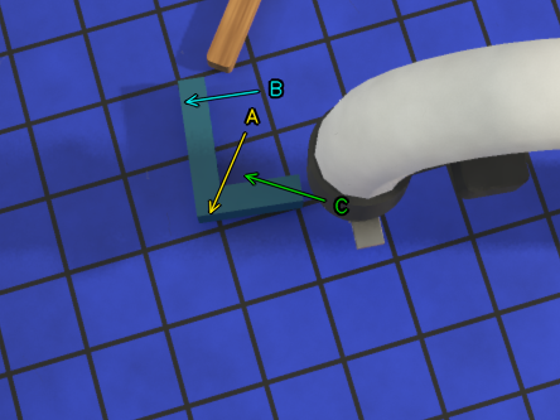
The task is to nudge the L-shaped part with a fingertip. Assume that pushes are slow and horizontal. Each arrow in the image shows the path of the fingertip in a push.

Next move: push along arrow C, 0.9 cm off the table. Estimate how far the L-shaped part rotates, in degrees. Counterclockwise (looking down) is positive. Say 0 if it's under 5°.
0
